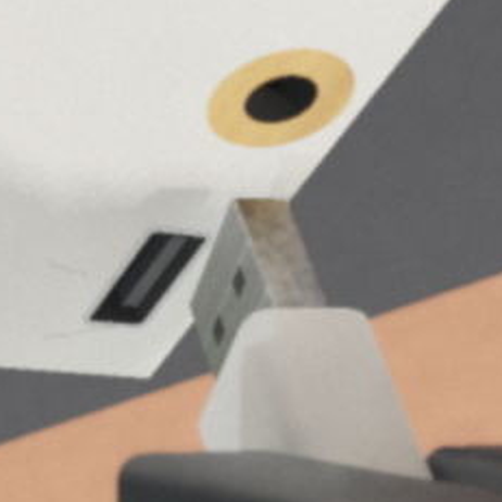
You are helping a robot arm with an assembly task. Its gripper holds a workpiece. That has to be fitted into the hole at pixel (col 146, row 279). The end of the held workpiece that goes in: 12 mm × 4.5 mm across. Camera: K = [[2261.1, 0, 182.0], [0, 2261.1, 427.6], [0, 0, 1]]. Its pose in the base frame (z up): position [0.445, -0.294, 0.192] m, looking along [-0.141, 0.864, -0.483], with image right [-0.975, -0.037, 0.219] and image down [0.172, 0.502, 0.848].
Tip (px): (235, 251)
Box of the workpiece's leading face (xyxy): [187, 195, 286, 305]
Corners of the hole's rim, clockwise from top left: (152, 230), (208, 236), (141, 325), (86, 320)
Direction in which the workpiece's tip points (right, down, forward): [-0.25, -0.77, 0.59]
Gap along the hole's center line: 6 mm
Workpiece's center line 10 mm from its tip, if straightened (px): (267, 360)
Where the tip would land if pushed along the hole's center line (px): (219, 193)
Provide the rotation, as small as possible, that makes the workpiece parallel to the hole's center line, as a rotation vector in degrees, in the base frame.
[-8, 2, 0]
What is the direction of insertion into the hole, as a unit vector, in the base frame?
[0.00, 0.00, -1.00]
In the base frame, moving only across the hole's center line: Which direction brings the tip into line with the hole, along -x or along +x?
+x
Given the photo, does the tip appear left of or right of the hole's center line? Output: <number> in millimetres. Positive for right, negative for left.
+7
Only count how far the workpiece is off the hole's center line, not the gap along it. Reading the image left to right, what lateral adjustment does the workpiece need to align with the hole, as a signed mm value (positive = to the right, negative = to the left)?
-7 mm
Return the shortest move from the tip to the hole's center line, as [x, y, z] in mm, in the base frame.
[5.5, 10.3, 0.0]
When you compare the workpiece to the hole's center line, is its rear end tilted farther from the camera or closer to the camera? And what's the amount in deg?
7° closer
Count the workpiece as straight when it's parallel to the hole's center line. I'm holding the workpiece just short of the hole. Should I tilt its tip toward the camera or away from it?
Toward the camera.
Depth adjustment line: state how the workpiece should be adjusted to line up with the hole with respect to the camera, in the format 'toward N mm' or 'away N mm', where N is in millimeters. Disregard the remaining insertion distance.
away 9 mm
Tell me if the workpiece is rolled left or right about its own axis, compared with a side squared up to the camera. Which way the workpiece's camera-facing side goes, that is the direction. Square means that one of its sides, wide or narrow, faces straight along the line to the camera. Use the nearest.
Right
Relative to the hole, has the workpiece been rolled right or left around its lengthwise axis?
Left
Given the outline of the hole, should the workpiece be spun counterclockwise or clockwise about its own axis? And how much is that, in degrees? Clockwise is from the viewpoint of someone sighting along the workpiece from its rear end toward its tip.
9° clockwise
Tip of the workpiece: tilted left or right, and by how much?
Left by 3°
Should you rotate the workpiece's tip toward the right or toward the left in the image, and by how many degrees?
Toward the right, 3°
